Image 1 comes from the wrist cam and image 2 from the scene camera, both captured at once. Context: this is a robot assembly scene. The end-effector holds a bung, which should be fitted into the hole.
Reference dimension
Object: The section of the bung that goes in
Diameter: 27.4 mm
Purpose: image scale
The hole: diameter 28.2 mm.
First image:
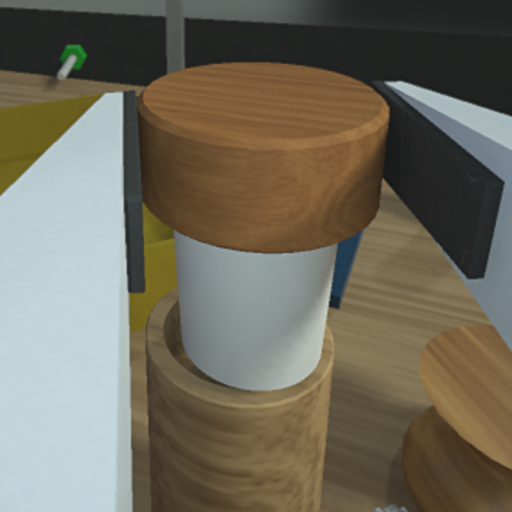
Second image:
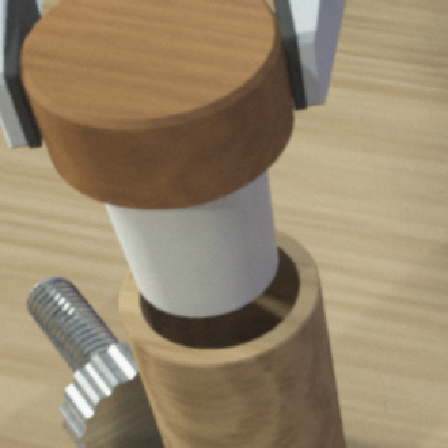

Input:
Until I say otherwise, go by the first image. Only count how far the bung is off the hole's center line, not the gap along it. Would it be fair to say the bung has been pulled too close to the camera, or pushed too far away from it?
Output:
pulled

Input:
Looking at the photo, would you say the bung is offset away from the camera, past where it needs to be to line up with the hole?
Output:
No

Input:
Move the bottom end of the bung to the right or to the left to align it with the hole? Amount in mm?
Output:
Left, 2 mm

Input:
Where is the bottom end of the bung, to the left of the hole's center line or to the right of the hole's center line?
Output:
Right
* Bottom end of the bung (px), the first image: (250, 336)
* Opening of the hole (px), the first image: (237, 330)
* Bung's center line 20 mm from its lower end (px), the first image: (253, 241)
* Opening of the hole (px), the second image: (220, 289)
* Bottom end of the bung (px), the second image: (207, 264)
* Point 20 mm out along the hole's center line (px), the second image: (199, 204)
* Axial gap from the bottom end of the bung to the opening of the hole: 2 mm
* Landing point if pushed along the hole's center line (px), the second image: (209, 273)
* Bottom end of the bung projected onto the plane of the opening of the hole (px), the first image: (249, 346)
